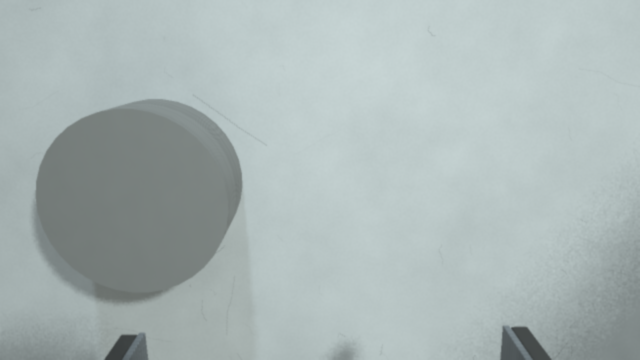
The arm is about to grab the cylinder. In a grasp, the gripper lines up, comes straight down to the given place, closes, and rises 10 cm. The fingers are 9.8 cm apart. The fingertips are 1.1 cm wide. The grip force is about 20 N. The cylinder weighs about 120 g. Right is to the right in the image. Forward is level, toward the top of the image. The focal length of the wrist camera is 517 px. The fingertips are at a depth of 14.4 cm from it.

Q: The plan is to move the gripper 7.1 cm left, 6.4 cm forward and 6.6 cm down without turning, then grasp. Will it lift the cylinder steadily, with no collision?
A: No.
